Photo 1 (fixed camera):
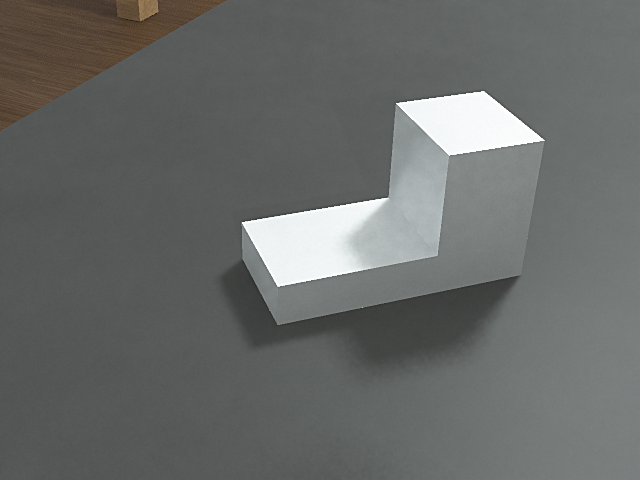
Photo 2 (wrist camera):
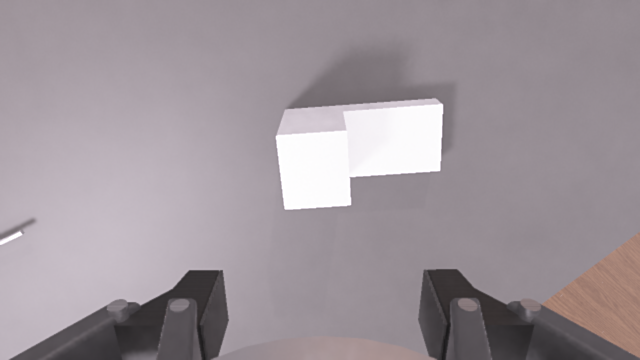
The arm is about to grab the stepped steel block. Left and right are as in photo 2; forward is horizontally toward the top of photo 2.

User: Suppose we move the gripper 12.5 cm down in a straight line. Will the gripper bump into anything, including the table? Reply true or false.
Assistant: false
